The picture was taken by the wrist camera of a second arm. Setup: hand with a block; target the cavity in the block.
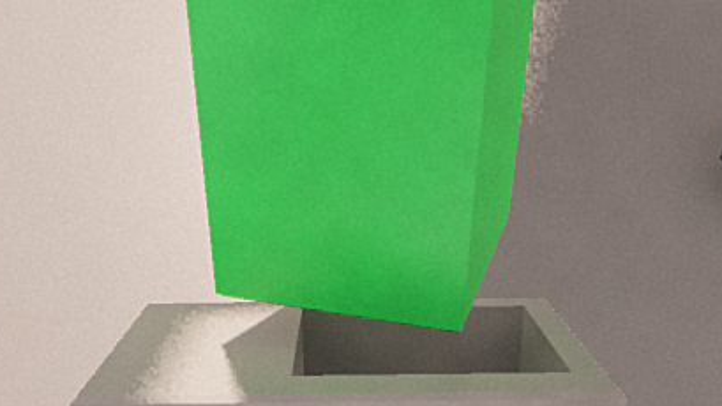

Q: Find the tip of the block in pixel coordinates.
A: (369,257)
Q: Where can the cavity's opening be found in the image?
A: (420,336)
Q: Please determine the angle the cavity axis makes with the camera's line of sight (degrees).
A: 75
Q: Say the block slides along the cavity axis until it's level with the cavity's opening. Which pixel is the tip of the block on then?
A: (369,322)
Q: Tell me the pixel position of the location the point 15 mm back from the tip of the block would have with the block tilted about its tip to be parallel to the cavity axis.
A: (370,108)
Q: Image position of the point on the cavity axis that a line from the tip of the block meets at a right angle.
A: (422,268)
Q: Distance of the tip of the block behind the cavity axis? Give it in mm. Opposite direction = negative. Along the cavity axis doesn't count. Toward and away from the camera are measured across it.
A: 5.8
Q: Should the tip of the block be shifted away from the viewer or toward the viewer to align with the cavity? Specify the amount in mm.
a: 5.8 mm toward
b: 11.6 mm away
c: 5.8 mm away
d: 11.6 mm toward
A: a
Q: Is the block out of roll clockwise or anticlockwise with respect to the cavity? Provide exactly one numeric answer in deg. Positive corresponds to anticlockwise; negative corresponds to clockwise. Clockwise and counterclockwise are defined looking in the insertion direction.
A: -17
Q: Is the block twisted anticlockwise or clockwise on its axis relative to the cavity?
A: clockwise
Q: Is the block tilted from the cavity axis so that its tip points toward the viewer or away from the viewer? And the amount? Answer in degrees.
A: 17 degrees away
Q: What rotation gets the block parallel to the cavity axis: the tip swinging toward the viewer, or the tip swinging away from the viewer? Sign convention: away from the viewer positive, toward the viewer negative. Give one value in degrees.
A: -17
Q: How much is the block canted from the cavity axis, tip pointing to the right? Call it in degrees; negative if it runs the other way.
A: -1
